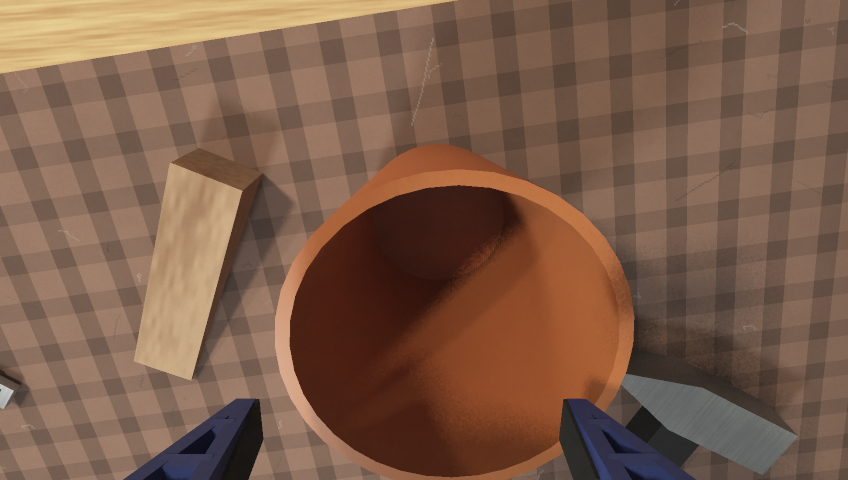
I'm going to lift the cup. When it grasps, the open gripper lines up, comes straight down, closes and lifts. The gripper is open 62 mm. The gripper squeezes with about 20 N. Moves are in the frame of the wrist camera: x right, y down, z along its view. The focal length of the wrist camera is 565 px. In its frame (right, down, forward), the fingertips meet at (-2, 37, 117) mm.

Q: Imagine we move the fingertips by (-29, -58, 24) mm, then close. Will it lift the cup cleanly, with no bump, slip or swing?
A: No.

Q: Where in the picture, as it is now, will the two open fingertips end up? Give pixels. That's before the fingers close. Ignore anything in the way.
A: (173, 153) and (422, 156)
